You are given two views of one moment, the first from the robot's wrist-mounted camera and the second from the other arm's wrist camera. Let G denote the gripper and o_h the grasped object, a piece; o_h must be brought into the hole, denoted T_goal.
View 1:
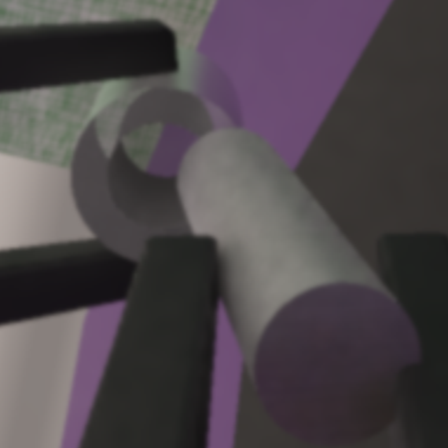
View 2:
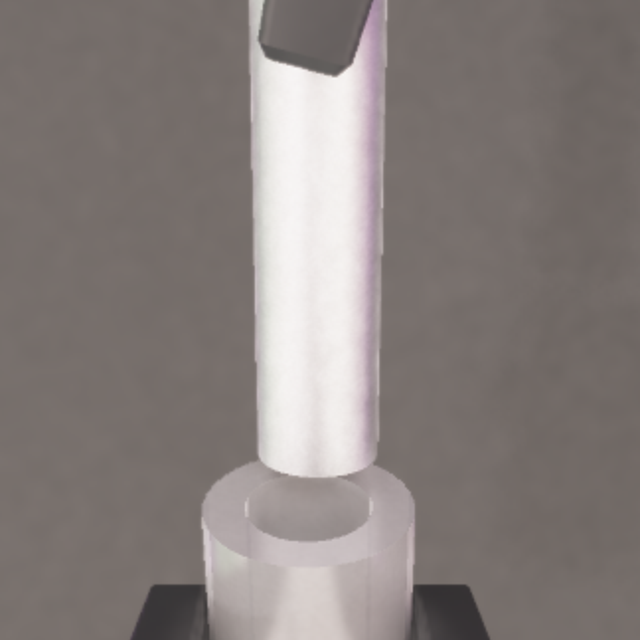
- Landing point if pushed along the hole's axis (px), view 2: [317, 464]
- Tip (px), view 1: [231, 180]

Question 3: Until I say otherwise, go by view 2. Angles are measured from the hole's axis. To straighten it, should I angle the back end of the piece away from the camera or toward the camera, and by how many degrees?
Toward the camera, 5 degrees

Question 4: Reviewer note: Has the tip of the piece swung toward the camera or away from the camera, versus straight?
The tip has swung 5° toward the camera.
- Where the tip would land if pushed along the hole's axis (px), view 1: [230, 177]
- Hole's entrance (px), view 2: [308, 506]
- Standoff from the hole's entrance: 2 mm
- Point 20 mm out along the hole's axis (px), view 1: [156, 214]
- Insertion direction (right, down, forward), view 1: [-0.08, -0.14, 0.99]
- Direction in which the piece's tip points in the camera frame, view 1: [-0.18, -0.14, 0.97]
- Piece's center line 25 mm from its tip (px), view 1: [259, 229]
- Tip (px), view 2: [317, 451]
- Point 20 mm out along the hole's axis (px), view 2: [306, 320]
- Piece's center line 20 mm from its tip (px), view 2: [317, 264]
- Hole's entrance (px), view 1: [161, 176]

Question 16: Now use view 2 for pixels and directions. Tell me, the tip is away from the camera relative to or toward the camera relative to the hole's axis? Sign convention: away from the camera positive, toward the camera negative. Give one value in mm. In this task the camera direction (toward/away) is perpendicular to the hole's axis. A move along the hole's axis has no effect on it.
8

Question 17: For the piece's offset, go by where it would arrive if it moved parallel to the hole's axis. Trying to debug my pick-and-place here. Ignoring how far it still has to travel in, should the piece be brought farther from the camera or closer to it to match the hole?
Closer
